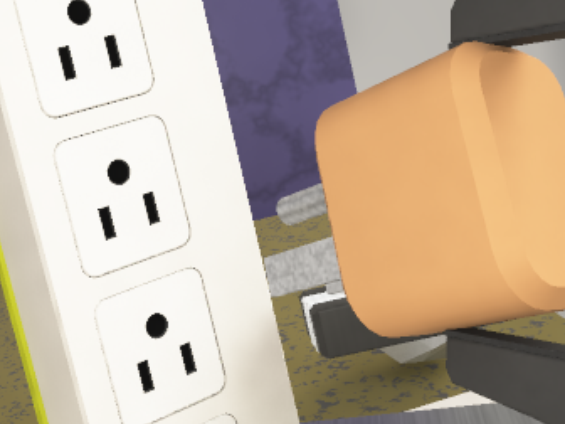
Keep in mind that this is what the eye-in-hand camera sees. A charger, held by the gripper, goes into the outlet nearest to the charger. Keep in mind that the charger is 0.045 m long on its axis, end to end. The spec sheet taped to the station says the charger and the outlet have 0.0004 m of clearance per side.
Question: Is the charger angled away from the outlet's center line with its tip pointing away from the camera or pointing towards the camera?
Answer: towards
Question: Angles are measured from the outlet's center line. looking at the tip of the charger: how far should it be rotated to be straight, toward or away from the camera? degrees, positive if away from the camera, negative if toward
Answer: +6°
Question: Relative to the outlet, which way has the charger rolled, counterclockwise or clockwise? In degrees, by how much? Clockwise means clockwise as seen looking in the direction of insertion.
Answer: 16° clockwise
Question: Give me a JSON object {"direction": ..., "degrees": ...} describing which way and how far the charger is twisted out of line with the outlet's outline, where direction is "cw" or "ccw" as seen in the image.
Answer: {"direction": "cw", "degrees": 16}
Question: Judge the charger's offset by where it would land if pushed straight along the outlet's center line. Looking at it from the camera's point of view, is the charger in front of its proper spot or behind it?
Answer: front
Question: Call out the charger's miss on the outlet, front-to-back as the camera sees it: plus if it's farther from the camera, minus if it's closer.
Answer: -7.4 mm
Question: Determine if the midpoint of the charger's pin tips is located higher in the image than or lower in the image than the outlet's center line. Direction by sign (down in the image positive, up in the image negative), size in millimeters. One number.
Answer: 7.8
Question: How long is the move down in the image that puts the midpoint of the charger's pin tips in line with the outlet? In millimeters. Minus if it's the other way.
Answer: -7.8
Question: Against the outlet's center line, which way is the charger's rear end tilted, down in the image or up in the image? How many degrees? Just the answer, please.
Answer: 17° up
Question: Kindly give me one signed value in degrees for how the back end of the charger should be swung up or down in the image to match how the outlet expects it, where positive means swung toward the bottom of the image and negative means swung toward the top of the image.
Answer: +17°
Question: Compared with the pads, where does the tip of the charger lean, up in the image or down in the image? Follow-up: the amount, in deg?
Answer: 17° down
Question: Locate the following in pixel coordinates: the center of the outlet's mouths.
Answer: [124, 195]
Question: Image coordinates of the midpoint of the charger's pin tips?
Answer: [291, 246]
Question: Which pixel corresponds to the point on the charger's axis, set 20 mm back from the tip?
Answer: [387, 215]
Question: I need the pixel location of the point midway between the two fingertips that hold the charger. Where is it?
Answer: [459, 189]
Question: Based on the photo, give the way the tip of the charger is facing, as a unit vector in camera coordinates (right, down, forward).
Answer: [-0.49, 0.28, 0.83]
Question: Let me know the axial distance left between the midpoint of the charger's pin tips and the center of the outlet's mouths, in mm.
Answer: 73.1
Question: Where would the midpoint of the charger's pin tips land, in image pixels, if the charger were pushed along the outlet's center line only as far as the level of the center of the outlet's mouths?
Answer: [95, 225]
